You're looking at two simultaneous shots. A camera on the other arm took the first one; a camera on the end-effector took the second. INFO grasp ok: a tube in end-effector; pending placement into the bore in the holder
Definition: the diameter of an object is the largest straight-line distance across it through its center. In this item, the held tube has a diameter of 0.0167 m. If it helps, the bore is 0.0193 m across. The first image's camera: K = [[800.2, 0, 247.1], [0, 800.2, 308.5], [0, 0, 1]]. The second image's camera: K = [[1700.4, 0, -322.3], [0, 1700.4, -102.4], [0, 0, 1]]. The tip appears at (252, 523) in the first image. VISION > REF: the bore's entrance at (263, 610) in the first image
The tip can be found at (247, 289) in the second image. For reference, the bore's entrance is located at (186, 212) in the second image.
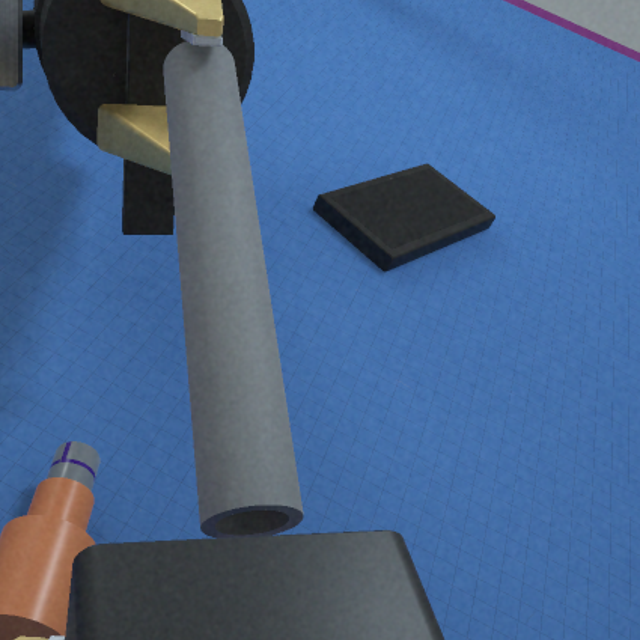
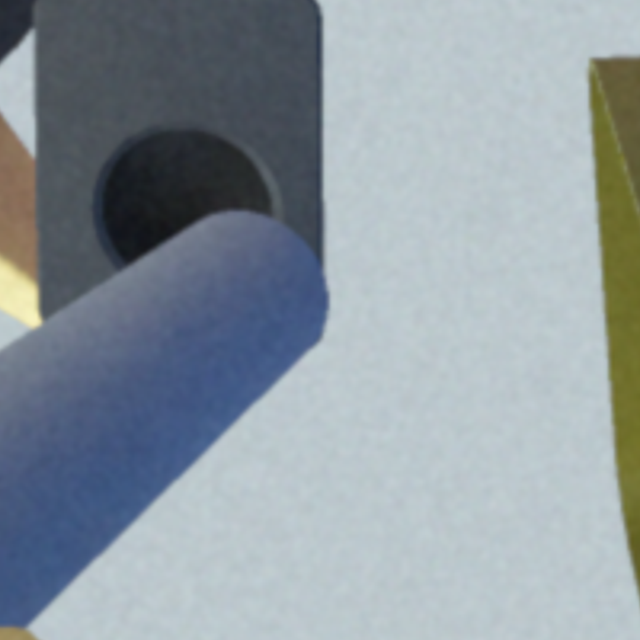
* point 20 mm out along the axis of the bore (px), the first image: (236, 493)
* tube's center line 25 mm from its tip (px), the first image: (236, 384)
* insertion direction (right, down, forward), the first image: [0.19, 0.62, -0.76]
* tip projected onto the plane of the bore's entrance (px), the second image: (243, 245)
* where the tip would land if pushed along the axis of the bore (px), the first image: (278, 633)
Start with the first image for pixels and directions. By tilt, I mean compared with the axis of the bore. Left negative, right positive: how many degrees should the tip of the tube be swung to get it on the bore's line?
6.7°
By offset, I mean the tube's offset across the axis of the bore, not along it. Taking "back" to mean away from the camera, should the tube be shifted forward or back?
forward
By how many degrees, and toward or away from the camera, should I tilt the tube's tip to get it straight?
17.4 degrees, toward the camera.
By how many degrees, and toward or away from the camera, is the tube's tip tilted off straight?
17.4 degrees, away from the camera.
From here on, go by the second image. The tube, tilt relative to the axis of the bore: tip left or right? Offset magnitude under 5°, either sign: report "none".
right
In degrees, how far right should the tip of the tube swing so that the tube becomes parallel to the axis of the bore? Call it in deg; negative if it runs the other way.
-18.6
